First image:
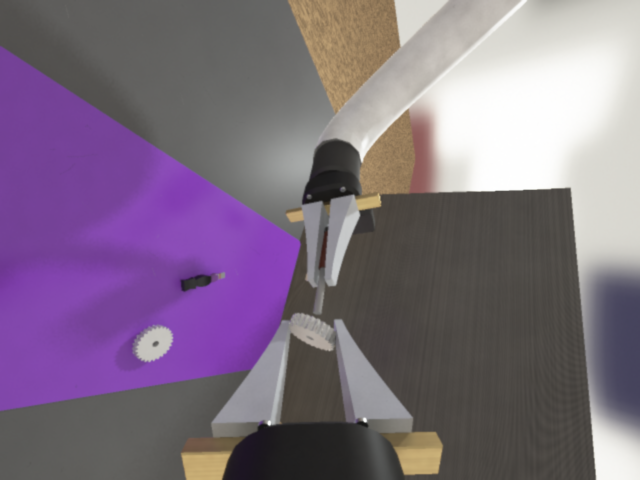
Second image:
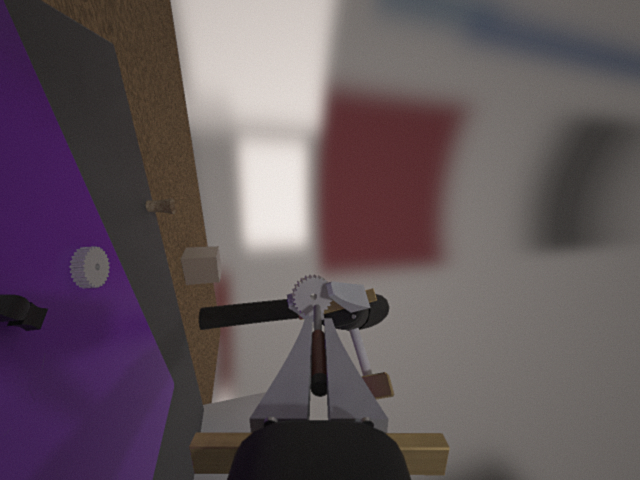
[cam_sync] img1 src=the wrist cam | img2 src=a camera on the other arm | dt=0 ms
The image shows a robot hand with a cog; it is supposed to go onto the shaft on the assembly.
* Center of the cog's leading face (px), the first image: (314, 326)
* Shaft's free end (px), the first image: (317, 313)
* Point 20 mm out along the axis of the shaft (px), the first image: (312, 341)
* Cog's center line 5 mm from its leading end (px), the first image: (312, 332)
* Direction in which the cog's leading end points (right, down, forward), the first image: [0.41, -0.72, 0.56]
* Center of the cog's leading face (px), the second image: (313, 296)
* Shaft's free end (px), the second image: (317, 307)
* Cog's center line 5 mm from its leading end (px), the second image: (312, 294)
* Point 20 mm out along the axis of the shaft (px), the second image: (316, 296)
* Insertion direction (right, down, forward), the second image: [0.01, 0.25, -0.97]
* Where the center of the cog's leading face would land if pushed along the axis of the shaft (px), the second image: (313, 300)
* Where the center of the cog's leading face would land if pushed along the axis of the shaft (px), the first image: (316, 316)
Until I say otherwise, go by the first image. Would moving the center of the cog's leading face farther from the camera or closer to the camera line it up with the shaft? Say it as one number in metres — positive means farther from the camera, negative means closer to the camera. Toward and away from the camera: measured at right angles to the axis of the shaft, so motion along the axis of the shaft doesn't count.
-0.0066
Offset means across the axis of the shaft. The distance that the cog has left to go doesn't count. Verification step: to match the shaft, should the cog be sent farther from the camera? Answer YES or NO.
NO
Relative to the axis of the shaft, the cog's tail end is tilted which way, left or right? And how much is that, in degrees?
Left, 16°
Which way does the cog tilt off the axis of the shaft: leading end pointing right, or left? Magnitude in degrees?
Right, 16°
